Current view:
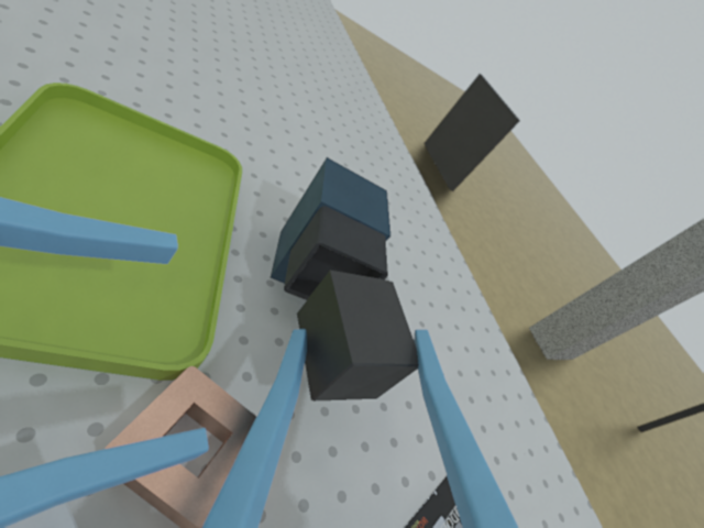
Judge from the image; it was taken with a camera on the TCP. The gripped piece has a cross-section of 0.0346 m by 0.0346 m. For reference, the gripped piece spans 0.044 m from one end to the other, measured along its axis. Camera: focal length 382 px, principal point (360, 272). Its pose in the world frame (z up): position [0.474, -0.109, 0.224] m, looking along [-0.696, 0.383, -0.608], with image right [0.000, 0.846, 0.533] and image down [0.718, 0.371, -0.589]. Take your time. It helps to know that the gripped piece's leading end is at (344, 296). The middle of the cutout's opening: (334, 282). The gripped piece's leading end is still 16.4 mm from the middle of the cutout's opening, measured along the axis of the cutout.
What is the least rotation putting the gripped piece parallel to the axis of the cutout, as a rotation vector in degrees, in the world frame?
[0, 1, -16]

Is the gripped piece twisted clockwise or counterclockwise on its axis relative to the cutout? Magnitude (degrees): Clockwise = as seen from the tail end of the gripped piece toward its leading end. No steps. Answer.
Counterclockwise, 1.1 degrees

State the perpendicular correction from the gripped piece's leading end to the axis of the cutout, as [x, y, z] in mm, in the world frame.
[0.0, -0.5, -9.8]

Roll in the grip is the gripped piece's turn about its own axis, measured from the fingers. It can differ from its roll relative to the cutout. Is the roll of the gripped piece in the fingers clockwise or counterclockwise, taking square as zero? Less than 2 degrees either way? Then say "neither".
Clockwise

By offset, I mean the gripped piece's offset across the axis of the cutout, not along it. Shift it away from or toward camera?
Away

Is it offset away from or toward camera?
Toward

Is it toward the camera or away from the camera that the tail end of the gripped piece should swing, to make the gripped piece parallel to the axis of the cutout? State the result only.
Toward

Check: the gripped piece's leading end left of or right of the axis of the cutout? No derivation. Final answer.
Right

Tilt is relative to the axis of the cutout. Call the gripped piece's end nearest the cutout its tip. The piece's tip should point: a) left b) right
b

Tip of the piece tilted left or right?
Left

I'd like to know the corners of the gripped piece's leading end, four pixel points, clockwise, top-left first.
(330, 270), (390, 280), (355, 317), (298, 311)

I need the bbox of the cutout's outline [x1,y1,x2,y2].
[288, 247, 383, 312]

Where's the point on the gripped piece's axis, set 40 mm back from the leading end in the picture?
(364, 374)

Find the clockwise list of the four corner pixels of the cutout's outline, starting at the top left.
(320, 247), (383, 275), (346, 312), (288, 289)

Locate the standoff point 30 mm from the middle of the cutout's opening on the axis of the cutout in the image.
(331, 329)

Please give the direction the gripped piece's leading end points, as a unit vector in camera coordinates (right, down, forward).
[-0.23, -0.79, 0.57]

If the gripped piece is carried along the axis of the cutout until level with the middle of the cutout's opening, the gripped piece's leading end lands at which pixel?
(345, 271)

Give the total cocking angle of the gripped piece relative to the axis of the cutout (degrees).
15.7 degrees
